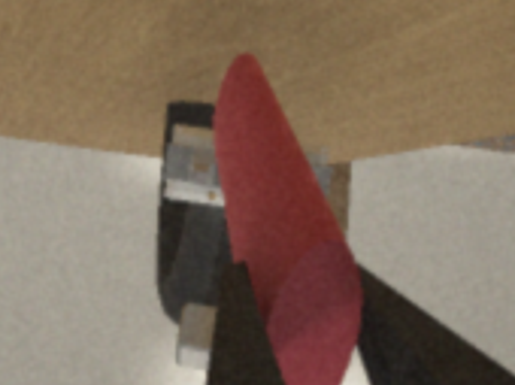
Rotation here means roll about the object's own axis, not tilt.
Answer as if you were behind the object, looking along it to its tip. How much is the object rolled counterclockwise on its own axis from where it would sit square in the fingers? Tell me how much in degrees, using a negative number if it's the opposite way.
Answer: -6

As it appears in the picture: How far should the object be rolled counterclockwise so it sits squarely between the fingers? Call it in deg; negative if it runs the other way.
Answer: 6

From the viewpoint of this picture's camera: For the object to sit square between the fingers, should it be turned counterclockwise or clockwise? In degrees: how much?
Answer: Counterclockwise, 6 degrees

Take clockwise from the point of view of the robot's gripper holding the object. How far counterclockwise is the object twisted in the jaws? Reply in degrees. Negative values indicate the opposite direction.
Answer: -6
